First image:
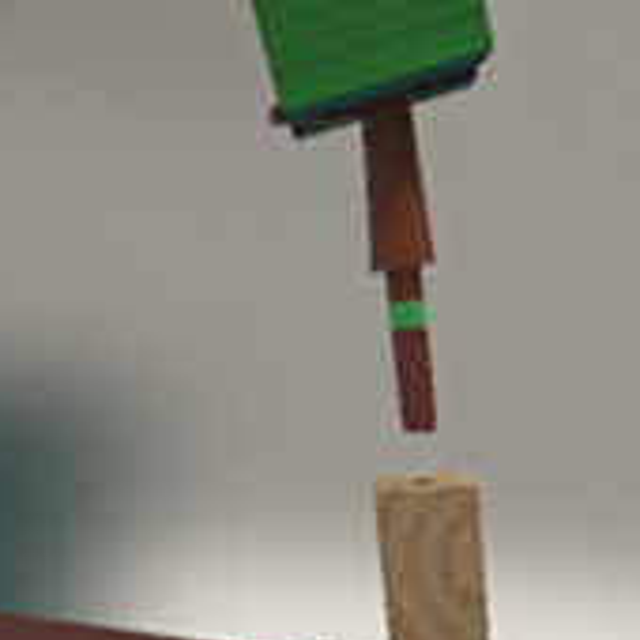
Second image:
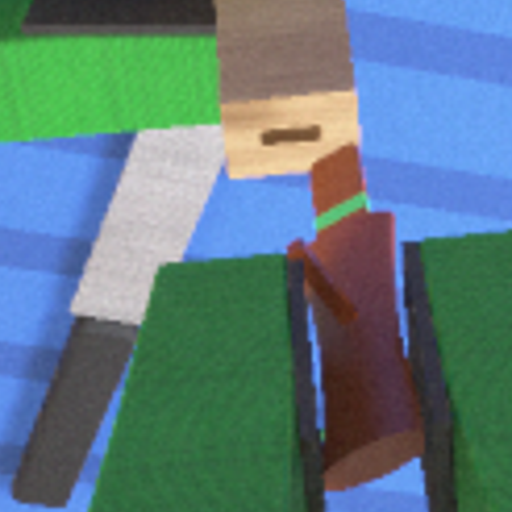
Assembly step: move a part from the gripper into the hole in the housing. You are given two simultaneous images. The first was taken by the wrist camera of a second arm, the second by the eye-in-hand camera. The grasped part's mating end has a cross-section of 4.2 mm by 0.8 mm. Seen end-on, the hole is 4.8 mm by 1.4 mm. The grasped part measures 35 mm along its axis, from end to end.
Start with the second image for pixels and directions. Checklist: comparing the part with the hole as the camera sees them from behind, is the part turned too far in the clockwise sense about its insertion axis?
No
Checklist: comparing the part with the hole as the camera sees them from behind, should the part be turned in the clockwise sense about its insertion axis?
Yes
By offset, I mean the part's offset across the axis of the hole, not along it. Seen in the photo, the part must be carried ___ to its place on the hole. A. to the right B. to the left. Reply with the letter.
B
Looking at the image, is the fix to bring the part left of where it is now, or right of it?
The fix is to bring it left.
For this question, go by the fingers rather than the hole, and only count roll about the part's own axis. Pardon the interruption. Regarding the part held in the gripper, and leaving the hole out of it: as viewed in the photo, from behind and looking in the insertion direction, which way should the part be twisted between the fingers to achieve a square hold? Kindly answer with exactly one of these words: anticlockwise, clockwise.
clockwise
